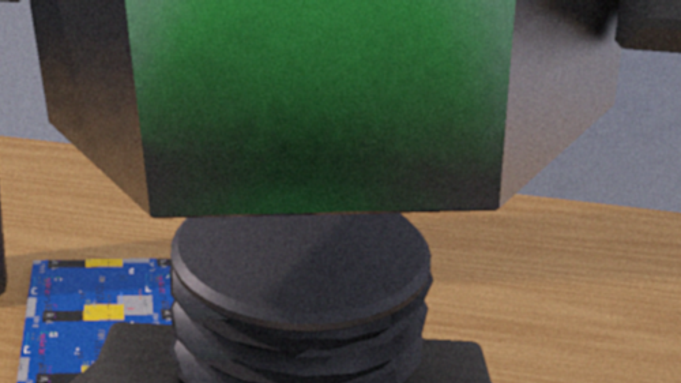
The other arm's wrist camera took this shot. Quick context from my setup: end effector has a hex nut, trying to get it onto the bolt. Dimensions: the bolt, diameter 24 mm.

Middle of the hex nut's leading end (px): (325, 117)
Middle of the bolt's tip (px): (301, 242)
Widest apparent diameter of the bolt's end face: 247 px
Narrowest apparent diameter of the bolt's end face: 128 px
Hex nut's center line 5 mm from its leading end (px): (324, 53)
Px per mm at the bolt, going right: 11.4
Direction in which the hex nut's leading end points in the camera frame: [0.05, 0.84, 0.54]
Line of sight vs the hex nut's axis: 71 degrees
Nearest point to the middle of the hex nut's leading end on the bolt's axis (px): (309, 103)
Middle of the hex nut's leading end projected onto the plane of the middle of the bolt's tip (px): (315, 257)
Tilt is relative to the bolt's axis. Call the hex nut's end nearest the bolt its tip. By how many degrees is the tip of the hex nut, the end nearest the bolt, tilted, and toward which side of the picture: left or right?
5° to the right
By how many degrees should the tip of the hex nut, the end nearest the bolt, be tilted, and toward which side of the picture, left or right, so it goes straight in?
5° to the left
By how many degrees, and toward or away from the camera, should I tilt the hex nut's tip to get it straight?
6 degrees, away from the camera.
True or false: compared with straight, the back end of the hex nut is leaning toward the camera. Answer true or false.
false
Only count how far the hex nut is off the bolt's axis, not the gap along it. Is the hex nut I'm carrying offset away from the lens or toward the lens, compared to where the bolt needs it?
It's offset toward the lens.
